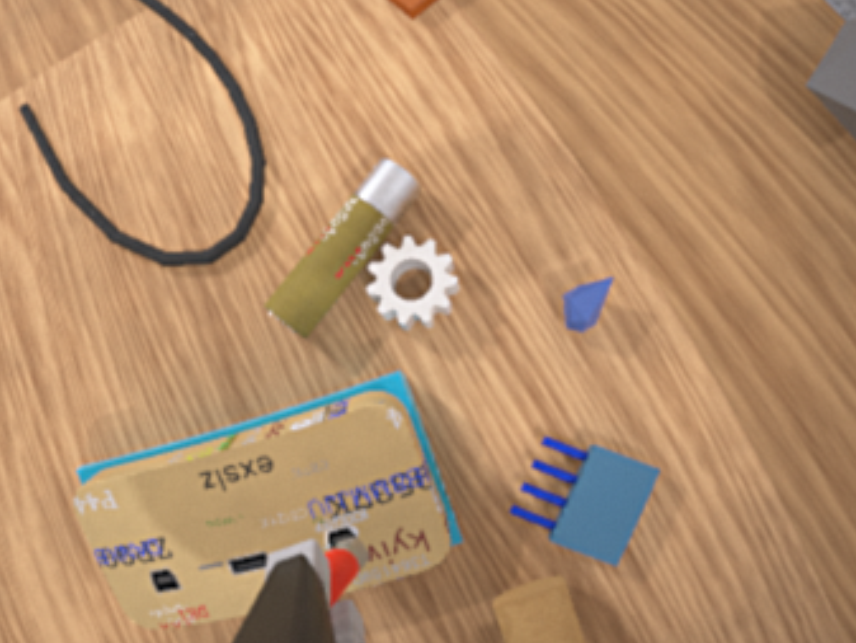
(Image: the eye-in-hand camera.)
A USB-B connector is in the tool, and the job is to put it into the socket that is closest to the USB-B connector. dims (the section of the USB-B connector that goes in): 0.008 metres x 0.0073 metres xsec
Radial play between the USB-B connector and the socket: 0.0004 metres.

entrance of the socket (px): (342, 540)
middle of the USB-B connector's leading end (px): (352, 550)
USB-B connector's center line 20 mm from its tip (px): (330, 575)
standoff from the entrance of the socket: 12 mm
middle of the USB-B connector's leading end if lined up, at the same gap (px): (338, 558)
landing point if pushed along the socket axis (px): (355, 532)
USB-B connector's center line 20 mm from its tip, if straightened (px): (347, 586)
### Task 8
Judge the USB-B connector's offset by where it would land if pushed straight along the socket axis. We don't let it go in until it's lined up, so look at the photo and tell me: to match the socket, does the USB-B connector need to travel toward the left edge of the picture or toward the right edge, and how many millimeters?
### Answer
Toward the left edge, 4 mm
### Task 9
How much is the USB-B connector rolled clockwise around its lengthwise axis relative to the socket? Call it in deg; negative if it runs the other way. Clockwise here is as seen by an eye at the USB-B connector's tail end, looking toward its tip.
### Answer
-3.6
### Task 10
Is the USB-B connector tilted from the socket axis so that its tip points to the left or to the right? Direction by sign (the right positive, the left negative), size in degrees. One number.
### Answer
13.2
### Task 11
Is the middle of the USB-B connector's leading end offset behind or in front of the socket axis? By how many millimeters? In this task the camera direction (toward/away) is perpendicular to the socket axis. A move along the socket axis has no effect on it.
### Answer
in front, 3 mm
